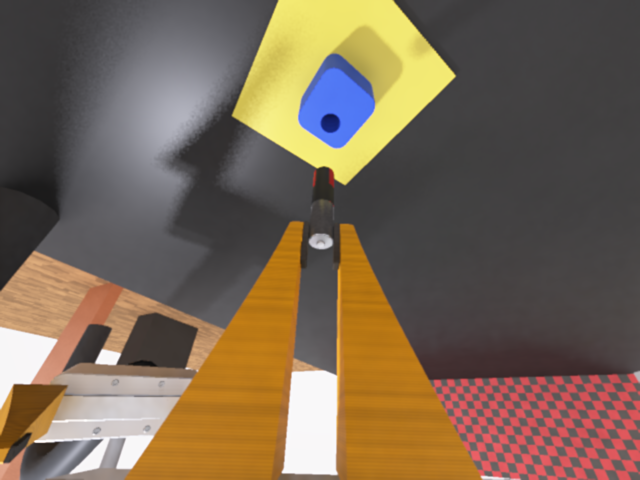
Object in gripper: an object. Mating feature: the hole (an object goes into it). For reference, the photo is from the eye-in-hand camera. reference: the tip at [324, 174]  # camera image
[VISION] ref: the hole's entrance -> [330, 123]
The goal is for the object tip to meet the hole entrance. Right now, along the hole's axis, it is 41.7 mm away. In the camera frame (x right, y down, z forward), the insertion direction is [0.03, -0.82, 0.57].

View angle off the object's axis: 38.3°
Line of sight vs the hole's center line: 28.2°
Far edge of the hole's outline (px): [330, 133]
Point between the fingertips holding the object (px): [321, 227]
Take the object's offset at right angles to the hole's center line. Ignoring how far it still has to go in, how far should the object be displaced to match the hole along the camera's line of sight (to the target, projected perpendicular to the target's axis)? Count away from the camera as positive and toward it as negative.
-4.3 mm
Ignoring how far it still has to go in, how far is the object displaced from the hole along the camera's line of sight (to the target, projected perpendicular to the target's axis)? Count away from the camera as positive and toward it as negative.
+4.3 mm
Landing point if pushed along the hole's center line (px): [326, 130]
